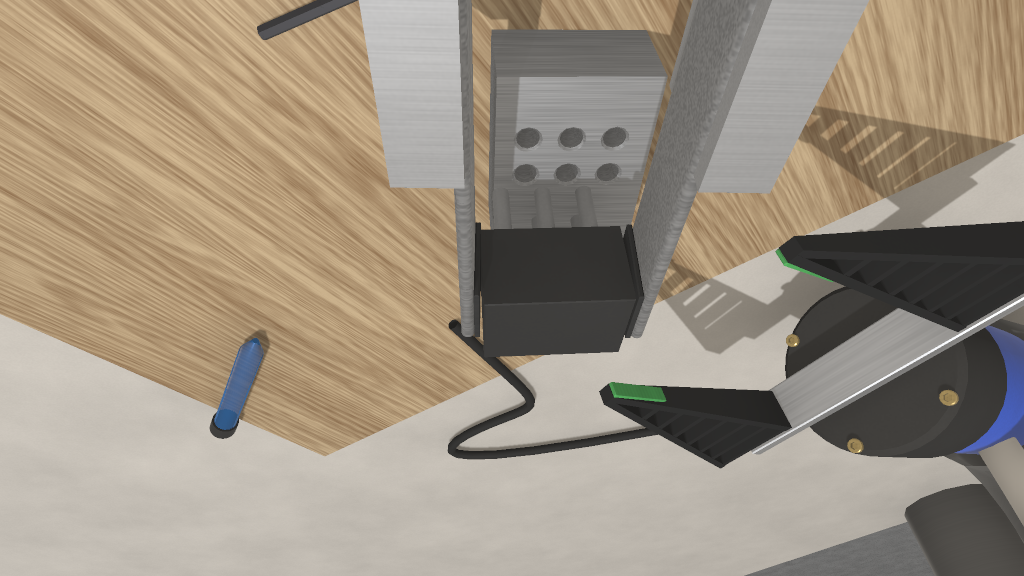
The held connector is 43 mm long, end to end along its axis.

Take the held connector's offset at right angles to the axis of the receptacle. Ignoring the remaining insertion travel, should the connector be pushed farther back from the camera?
No.

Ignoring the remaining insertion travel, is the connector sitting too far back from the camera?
Yes.

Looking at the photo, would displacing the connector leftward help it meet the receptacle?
No

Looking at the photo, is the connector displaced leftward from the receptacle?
Yes

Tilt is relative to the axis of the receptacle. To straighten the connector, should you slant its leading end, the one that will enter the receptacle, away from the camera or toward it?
away

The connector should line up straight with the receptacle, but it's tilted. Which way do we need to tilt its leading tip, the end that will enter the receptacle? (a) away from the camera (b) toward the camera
a

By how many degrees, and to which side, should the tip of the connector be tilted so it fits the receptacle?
2° to the left
